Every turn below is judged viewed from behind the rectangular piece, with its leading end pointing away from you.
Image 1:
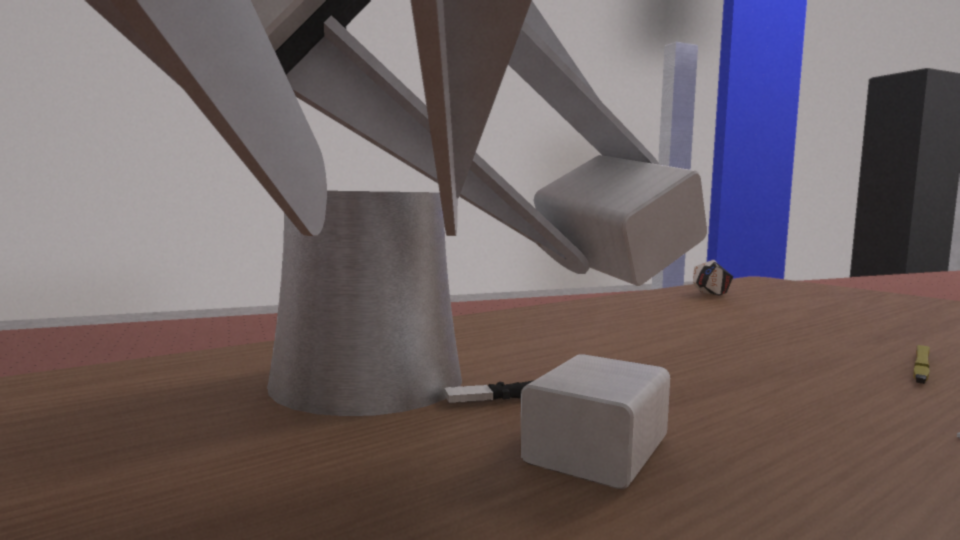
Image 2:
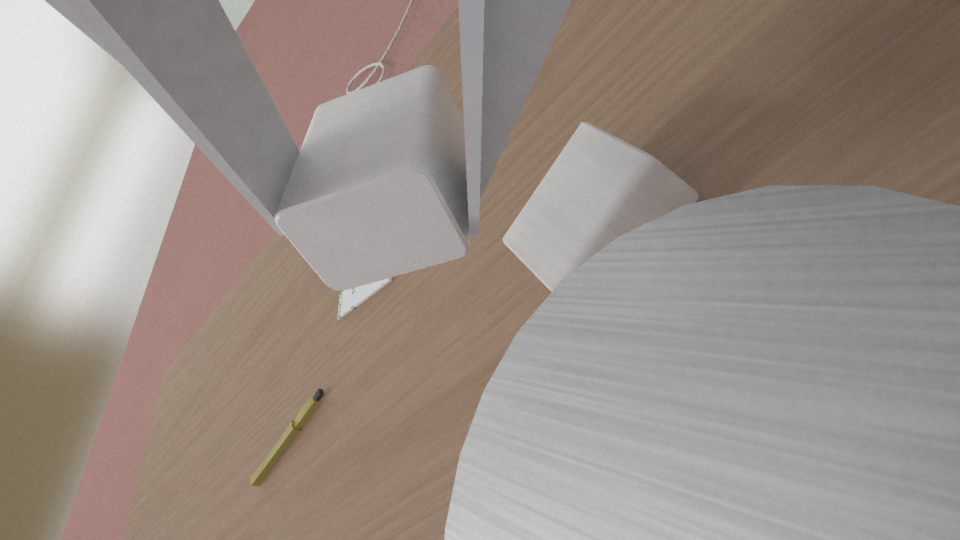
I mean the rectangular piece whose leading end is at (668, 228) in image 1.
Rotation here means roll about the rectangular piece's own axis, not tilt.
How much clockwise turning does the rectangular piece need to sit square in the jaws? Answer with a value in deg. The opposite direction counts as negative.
21.1
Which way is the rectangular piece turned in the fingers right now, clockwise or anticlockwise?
anticlockwise
